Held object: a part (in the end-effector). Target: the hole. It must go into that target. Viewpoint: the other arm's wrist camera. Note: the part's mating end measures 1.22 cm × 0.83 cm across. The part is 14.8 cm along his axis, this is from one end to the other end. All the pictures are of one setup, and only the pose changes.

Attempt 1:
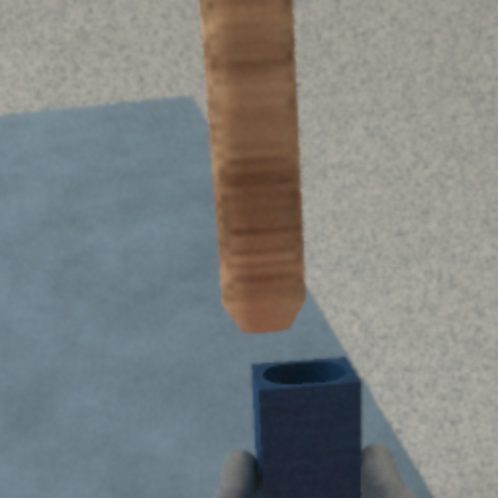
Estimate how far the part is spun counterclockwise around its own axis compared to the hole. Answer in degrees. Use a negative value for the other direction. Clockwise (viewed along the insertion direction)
0
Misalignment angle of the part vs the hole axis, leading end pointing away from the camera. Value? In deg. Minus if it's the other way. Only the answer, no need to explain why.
-2
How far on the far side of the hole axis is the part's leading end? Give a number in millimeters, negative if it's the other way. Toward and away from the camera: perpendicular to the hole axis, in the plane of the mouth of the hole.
-11
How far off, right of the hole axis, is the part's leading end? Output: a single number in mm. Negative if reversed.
-6
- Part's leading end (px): (265, 328)
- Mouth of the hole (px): (304, 372)
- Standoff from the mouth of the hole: 11 mm

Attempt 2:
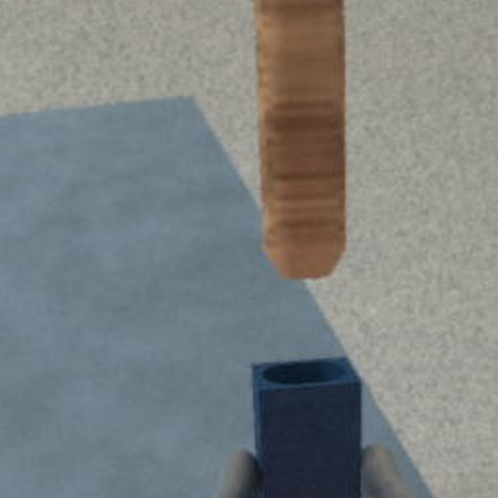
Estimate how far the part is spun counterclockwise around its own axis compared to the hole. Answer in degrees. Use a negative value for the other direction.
-2
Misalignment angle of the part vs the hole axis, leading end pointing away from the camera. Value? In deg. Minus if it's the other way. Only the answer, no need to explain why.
-1
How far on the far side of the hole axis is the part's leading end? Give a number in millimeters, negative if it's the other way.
-7
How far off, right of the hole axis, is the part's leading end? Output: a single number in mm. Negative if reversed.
1
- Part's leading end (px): (305, 275)
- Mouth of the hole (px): (304, 372)
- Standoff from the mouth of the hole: 18 mm

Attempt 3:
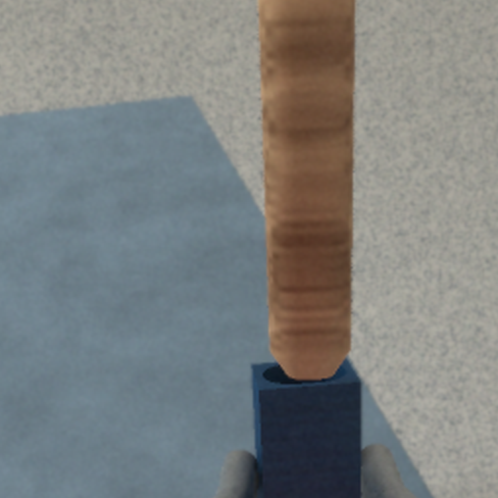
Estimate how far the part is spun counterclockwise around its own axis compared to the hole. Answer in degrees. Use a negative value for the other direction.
-5
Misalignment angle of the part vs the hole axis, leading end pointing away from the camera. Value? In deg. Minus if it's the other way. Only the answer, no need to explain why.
5
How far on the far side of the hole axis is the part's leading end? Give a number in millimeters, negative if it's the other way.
-9
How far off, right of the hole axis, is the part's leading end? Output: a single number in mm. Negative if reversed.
1
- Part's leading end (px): (310, 372)
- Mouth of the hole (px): (304, 372)
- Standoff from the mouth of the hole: 3 mm

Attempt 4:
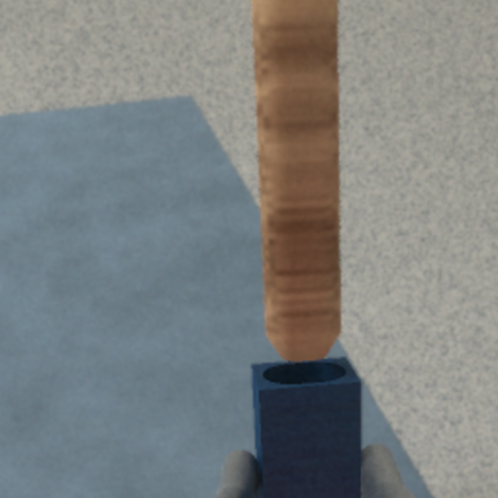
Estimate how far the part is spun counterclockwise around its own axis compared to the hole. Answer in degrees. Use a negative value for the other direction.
0
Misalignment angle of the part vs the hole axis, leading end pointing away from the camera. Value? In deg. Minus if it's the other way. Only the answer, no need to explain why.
0
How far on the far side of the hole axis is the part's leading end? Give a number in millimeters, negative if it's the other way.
0
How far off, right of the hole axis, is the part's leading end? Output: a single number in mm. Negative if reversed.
0
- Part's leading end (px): (303, 355)
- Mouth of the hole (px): (304, 372)
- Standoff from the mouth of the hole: 3 mm

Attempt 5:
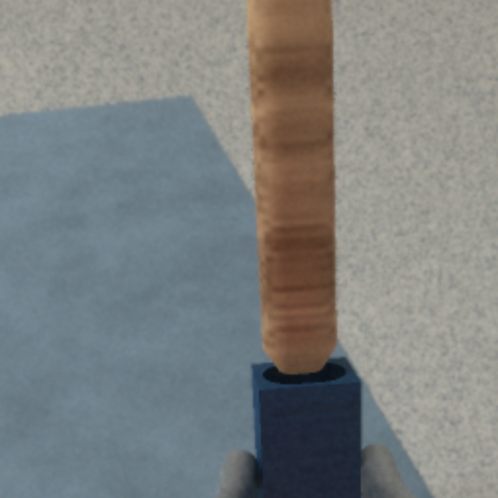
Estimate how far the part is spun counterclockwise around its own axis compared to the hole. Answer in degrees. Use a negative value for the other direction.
1
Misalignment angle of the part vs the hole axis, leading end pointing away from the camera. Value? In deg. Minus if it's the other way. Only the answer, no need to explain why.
2
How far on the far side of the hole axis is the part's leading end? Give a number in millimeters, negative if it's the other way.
2
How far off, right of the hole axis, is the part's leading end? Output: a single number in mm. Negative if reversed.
-1
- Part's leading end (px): (300, 367)
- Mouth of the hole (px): (304, 372)
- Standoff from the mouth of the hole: 0 mm

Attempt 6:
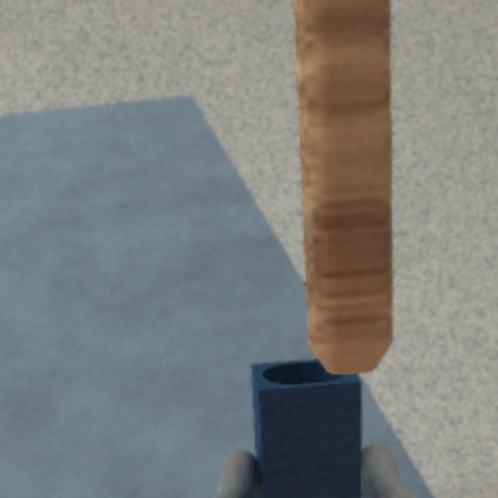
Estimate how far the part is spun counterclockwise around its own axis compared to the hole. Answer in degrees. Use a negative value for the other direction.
1
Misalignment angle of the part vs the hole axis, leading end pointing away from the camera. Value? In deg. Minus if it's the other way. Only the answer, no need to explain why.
-1
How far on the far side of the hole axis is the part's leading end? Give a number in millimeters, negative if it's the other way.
-14
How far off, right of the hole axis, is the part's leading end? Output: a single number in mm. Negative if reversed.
7
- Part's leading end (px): (351, 368)
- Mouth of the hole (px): (304, 372)
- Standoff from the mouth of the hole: 6 mm

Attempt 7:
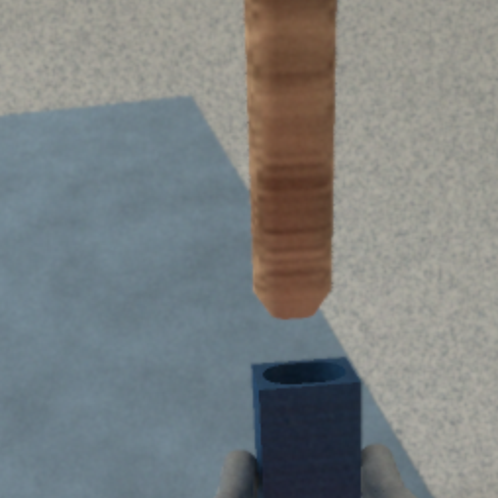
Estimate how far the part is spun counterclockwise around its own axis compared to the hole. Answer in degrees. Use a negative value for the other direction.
0
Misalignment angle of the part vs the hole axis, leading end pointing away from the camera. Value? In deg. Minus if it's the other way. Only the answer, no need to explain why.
9
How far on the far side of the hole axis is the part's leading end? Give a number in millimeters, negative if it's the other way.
-2
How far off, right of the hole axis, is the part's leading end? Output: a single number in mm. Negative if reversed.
-2
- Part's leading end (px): (292, 311)
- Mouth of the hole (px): (304, 372)
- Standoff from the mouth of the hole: 11 mm

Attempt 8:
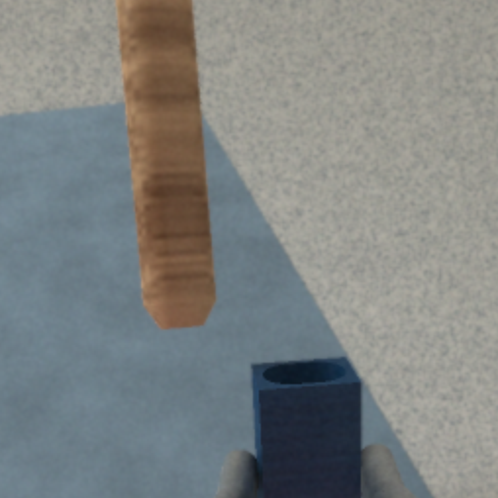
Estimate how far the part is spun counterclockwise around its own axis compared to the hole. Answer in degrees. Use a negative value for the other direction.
17
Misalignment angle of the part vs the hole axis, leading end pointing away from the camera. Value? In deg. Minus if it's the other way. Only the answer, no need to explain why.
-13
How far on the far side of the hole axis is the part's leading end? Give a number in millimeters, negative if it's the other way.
5
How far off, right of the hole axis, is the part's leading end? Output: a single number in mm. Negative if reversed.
-20
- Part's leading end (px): (182, 326)
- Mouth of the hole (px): (304, 372)
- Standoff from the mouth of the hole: 7 mm
